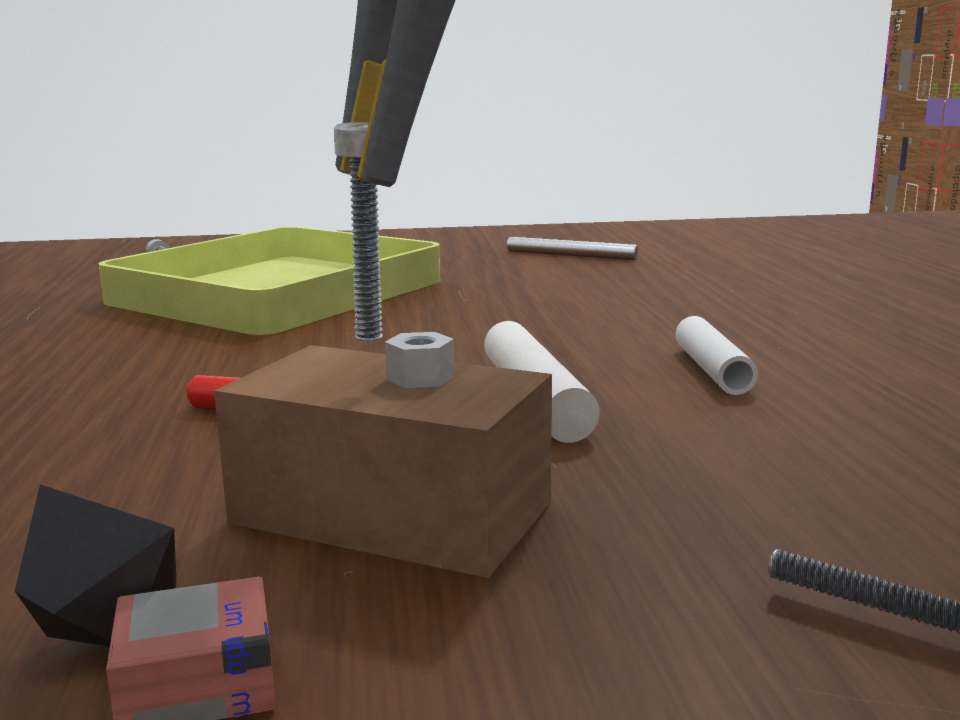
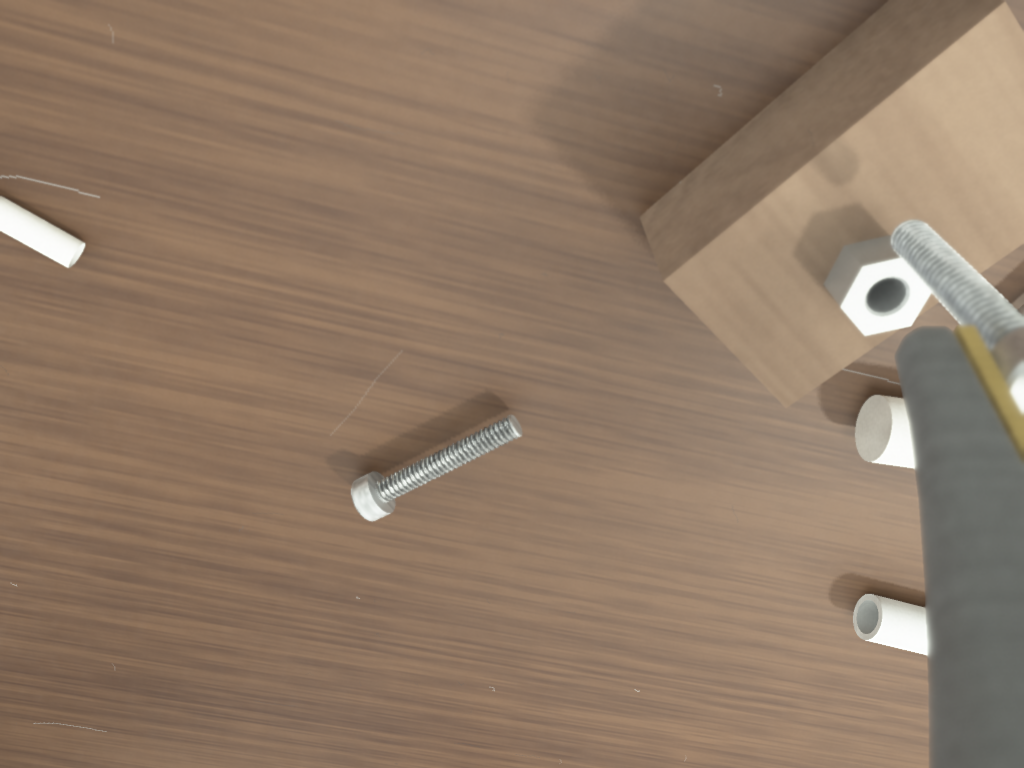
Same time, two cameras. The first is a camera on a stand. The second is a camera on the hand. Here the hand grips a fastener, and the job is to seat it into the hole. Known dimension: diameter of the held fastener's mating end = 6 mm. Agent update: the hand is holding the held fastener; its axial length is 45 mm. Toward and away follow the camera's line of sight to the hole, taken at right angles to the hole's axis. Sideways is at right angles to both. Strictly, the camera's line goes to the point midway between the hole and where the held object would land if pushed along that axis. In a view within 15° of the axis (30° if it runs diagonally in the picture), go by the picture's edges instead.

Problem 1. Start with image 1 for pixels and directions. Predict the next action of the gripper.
Tilt the fastener's rear end 2° away from the camera, pivoting on its tip. Shift the fastener 11 mm right and 4 mm away from the camera. Then guide it straight in.
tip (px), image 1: (368, 337)
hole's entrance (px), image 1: (419, 340)
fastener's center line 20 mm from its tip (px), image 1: (365, 247)
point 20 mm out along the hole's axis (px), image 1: (416, 251)
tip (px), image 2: (909, 236)
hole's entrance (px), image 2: (887, 296)
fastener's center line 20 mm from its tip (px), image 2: (962, 291)
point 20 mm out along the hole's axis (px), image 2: (940, 356)
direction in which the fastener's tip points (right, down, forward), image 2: [0.04, -0.53, 0.85]
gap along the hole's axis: 2 mm
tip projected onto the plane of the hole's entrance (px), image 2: (903, 231)
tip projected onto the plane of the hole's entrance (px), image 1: (369, 346)
